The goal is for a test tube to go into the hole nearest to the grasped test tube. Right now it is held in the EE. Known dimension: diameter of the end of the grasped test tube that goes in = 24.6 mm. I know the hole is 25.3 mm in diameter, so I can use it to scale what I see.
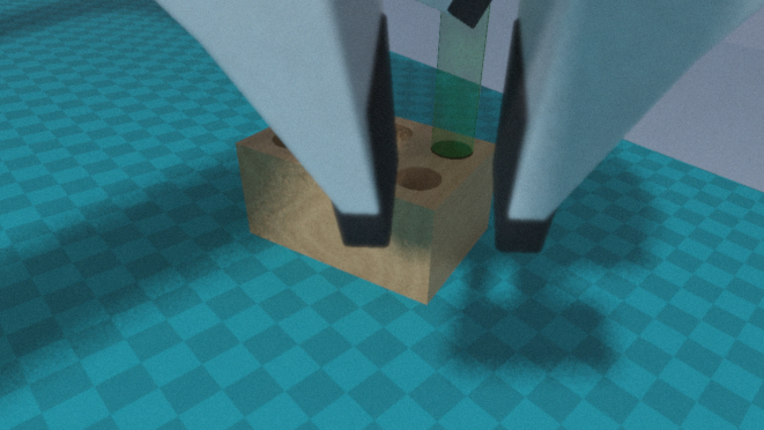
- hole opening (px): x=452, y=149
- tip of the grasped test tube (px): x=452, y=149
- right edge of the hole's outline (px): x=473, y=151
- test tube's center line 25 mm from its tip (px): x=455, y=108
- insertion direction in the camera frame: [-0.08, 0.83, 0.55]
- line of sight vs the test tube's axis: 64.4 degrees
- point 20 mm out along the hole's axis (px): x=455, y=117
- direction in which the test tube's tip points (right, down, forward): [-0.08, 0.83, 0.55]
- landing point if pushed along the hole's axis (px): x=452, y=149
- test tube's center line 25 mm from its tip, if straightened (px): x=455, y=108
